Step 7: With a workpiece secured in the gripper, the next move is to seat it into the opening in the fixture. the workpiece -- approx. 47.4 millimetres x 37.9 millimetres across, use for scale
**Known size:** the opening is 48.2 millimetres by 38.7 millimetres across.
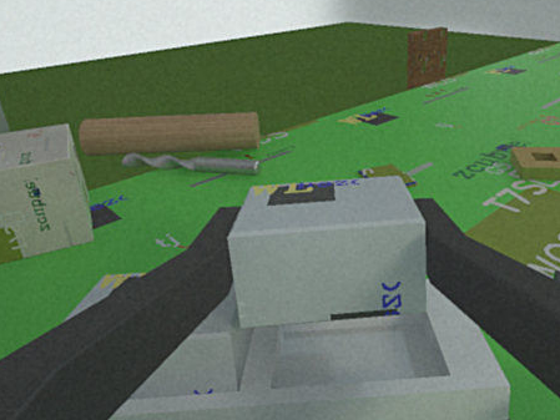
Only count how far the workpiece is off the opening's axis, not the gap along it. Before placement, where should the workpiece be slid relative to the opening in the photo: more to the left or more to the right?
It should be slid more to the right.
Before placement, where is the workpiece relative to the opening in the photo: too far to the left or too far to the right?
It's too far to the left.
